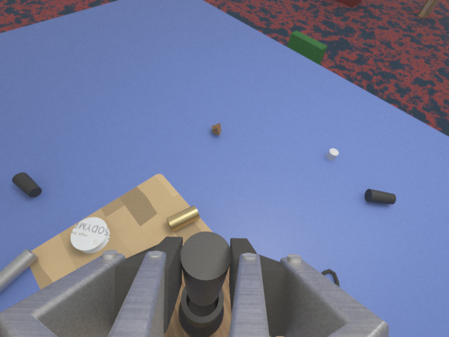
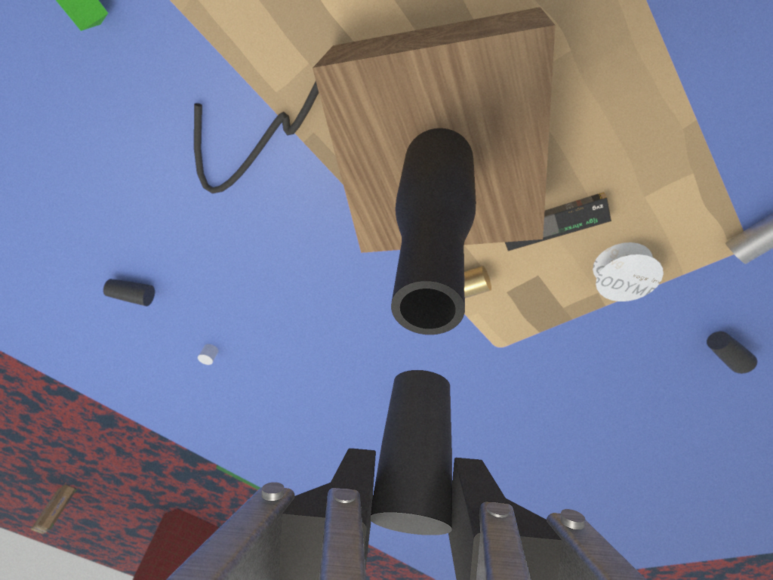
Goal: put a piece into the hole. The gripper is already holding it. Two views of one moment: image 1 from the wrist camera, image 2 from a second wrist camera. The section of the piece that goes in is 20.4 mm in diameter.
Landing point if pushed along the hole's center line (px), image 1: (202, 297)
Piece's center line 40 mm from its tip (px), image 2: (410, 521)
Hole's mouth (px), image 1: (202, 298)
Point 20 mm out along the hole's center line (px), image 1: (203, 292)
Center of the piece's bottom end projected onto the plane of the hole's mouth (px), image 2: (427, 309)
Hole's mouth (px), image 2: (427, 309)
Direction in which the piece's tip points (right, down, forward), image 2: [0.13, -0.76, 0.64]
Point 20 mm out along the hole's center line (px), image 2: (424, 349)
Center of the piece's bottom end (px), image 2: (421, 384)
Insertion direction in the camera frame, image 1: [-0.08, 0.57, 0.82]
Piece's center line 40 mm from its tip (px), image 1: (206, 254)
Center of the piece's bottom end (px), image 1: (203, 287)
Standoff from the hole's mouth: 34.7 mm

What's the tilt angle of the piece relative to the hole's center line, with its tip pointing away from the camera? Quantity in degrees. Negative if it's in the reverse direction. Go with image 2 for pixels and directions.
-9

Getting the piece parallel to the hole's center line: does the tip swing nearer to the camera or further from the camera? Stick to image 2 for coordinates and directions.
Further
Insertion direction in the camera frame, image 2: [0.13, -0.65, 0.75]

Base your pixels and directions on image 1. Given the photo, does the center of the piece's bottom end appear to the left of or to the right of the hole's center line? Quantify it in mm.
0.0 mm

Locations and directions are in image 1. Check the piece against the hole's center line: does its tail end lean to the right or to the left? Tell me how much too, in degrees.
0 degrees
